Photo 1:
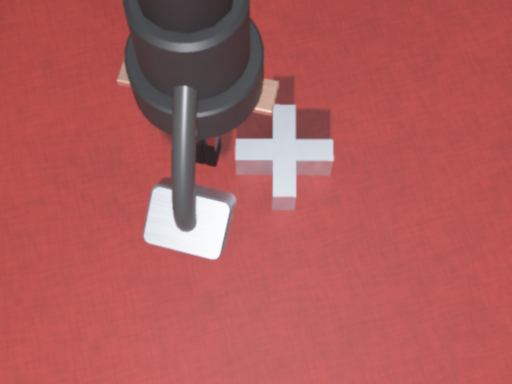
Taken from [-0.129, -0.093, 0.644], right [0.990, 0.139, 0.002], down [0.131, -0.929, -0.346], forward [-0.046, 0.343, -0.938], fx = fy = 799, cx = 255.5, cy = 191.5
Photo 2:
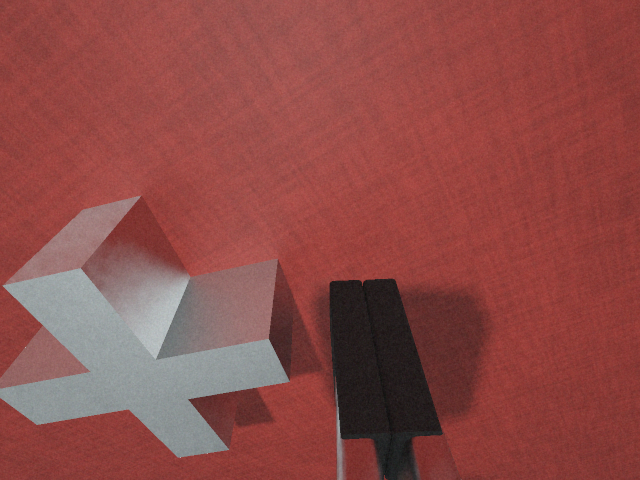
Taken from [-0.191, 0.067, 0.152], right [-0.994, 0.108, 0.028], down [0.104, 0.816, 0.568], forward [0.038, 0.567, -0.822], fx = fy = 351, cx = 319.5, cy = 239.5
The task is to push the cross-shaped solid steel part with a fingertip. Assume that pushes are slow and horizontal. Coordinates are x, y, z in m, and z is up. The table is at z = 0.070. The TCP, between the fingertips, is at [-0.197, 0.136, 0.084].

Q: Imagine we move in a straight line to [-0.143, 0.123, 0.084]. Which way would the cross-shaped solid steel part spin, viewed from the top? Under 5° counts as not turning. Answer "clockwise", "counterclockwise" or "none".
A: counterclockwise

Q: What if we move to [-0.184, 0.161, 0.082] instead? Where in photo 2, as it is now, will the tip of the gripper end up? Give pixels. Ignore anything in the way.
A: [322, 357]

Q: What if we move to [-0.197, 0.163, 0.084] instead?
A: [364, 363]

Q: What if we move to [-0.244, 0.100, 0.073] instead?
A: [551, 137]
